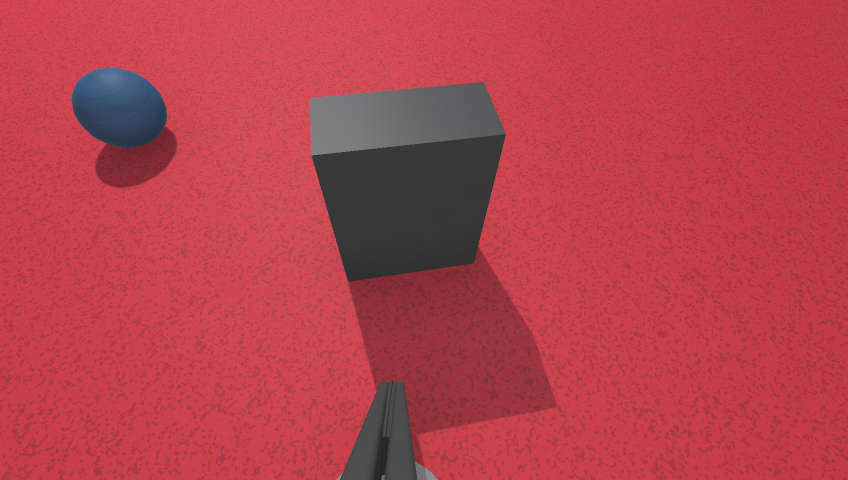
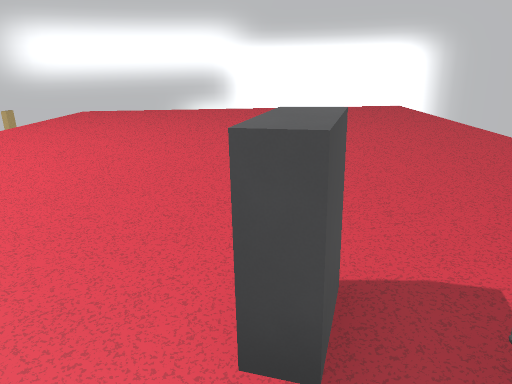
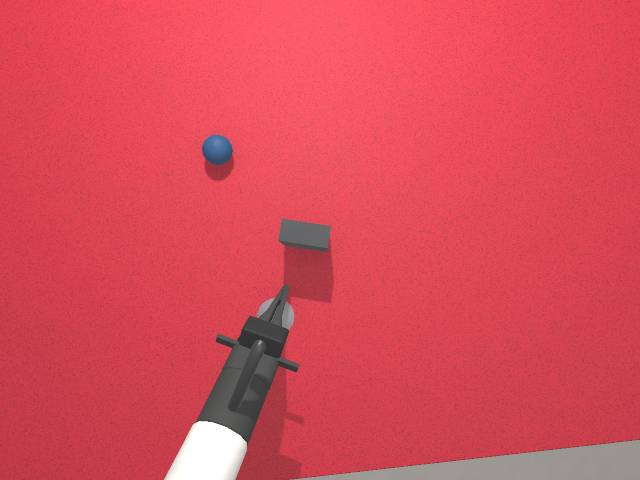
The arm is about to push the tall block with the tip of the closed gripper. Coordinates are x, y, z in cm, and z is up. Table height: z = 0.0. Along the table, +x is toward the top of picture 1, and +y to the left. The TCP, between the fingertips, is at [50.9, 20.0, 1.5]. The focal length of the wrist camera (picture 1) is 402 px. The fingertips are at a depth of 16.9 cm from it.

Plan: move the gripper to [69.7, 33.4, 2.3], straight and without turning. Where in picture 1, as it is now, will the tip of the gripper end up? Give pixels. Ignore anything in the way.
[201, 93]

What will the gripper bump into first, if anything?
Nothing
